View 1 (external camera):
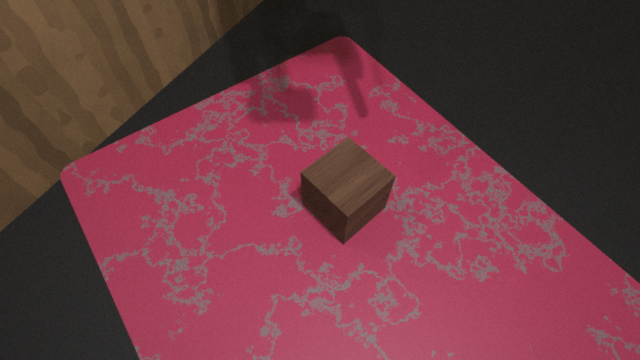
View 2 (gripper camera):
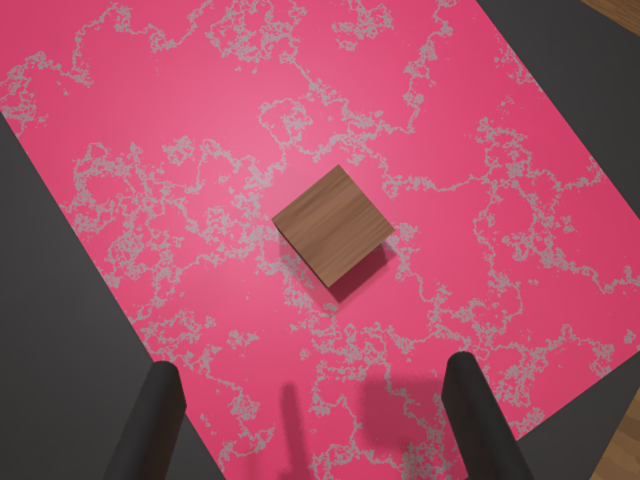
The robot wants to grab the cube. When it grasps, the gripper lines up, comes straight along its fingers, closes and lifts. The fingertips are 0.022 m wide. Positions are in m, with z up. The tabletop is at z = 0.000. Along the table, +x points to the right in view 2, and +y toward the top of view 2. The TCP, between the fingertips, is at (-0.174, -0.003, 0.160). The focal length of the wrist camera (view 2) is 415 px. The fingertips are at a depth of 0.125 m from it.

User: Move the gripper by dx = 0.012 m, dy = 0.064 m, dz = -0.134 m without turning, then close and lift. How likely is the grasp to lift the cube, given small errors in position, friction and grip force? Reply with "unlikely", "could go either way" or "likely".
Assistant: likely
